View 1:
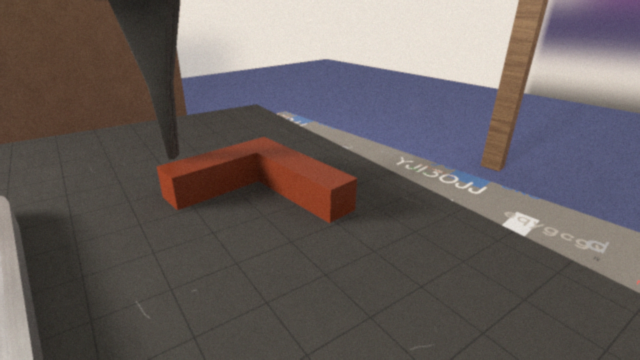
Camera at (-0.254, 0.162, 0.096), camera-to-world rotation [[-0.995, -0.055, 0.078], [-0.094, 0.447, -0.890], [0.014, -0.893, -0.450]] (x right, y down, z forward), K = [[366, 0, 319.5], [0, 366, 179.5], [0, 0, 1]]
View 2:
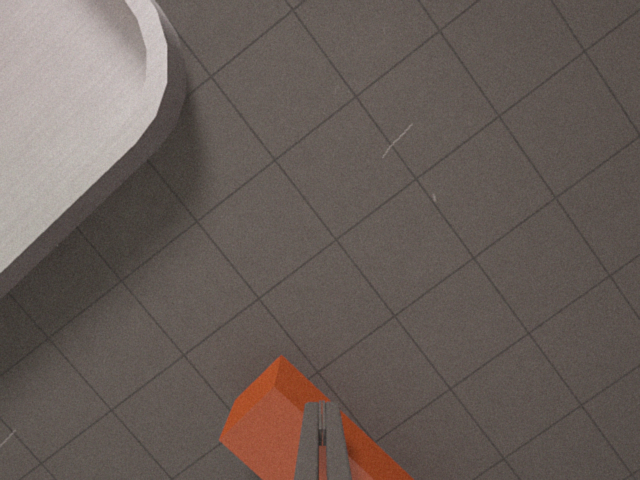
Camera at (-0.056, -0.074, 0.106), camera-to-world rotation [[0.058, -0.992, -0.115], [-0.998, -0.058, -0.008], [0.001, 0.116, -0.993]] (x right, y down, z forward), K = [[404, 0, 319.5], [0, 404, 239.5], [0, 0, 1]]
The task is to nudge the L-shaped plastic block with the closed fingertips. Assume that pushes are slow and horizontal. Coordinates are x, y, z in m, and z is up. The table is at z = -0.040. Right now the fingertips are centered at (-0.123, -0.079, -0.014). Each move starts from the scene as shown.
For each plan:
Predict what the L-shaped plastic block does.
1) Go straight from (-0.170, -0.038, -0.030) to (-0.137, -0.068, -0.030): It slides, and turns clockwise by about 15° (seen from above).
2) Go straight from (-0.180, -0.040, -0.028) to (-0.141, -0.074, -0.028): It slides, and turns clockwise by about 15° (seen from above).
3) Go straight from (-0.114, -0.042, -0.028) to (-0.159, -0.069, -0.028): It slides along with almost no turn.
